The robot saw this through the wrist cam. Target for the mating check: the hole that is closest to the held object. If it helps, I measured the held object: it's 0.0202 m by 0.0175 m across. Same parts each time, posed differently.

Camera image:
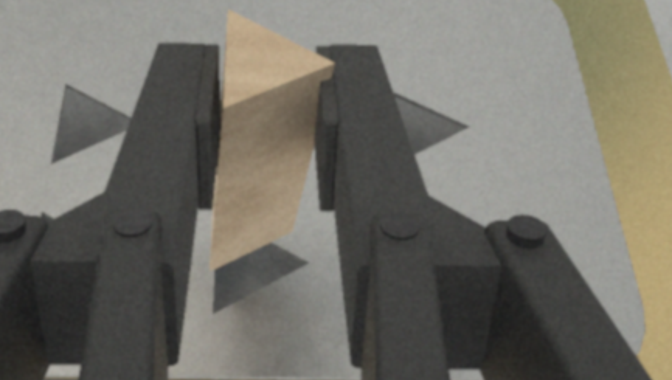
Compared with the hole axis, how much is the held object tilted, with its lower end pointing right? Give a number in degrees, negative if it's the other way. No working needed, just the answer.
-5

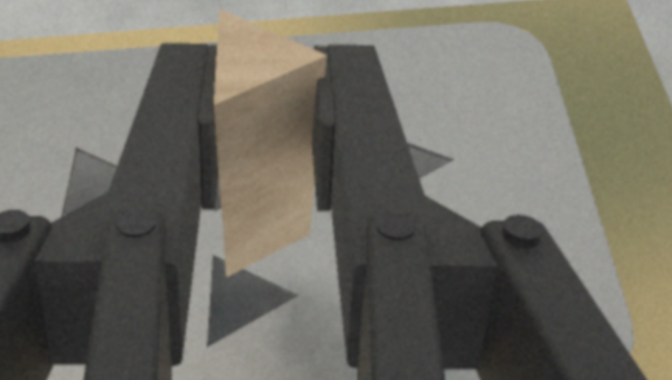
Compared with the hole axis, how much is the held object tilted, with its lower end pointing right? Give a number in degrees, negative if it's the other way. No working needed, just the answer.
-5
